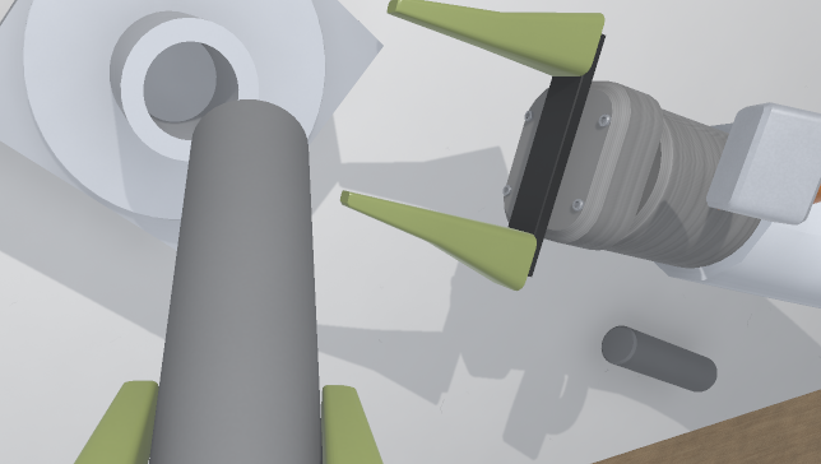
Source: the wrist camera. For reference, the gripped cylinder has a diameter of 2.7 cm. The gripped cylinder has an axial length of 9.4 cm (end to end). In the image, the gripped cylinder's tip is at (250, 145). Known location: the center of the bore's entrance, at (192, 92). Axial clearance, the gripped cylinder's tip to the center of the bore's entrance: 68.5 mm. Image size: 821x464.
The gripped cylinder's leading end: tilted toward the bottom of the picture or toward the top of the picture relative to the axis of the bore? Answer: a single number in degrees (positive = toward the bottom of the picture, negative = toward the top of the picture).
-24
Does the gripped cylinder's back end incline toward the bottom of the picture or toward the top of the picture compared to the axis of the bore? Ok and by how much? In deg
down, 24°
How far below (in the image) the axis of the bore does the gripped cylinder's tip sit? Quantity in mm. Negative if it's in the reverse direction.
1.6
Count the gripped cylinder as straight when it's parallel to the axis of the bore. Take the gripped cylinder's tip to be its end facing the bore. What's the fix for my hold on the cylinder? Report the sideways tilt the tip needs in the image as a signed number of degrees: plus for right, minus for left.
-16°
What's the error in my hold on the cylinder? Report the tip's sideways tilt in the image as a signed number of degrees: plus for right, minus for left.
16°
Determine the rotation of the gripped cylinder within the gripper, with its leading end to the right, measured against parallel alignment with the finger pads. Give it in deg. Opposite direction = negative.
-2
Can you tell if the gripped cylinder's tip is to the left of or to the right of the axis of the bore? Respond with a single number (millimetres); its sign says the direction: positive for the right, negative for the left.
-0.2
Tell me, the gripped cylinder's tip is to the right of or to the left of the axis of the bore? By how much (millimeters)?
left, 0.2 mm
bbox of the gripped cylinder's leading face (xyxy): [198, 101, 301, 185]
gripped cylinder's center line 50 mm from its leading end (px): (243, 312)
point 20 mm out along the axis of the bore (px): (205, 103)
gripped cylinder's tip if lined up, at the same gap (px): (250, 138)
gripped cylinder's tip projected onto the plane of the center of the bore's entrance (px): (191, 97)
